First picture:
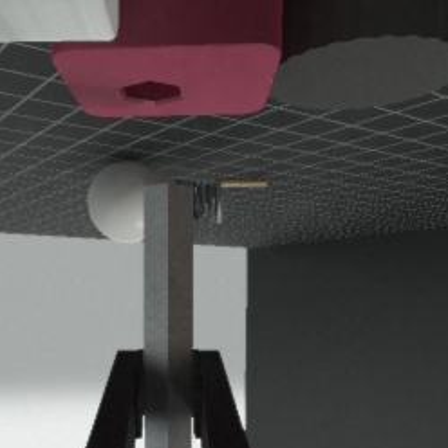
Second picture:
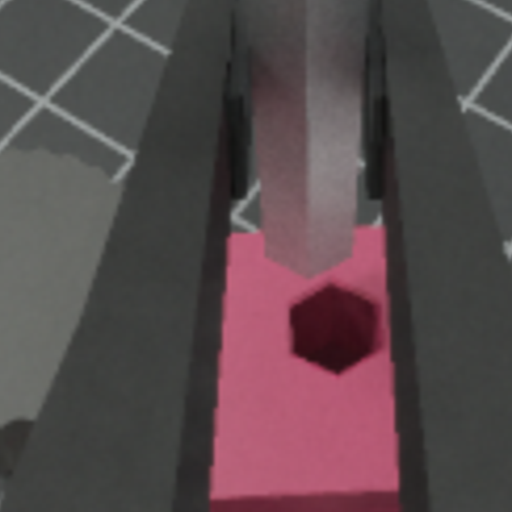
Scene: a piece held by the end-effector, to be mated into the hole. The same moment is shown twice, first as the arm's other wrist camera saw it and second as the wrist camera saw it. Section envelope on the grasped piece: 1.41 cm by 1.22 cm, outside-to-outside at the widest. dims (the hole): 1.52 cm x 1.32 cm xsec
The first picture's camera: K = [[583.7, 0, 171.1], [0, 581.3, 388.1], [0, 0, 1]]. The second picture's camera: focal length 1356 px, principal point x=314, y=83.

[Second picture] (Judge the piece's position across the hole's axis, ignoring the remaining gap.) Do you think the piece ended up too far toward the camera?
No
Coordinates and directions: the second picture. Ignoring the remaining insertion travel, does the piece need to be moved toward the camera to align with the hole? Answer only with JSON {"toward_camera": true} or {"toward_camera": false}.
{"toward_camera": true}
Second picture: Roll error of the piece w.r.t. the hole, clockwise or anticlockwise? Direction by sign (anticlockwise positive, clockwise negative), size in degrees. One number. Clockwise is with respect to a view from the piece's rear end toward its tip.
-3
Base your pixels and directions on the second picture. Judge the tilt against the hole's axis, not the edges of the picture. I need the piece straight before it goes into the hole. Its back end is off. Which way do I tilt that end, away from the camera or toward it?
Away from the camera.
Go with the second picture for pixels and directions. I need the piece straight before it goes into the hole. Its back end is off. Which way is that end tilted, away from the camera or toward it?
Toward the camera.
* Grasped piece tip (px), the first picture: x=168, y=190
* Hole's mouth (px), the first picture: x=152, y=93
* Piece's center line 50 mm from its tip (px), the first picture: x=168, y=389
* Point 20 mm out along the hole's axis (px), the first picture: x=153, y=182
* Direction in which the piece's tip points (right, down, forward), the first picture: [0.00, -0.99, -0.10]
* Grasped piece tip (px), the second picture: x=309, y=233
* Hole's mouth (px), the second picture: x=334, y=326
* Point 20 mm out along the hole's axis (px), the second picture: x=335, y=267
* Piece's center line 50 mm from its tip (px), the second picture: x=307, y=41
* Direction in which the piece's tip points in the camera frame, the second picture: [0.00, 0.52, 0.86]
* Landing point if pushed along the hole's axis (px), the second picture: x=310, y=297
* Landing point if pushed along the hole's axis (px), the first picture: x=167, y=100
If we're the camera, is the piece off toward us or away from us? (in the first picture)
away from us
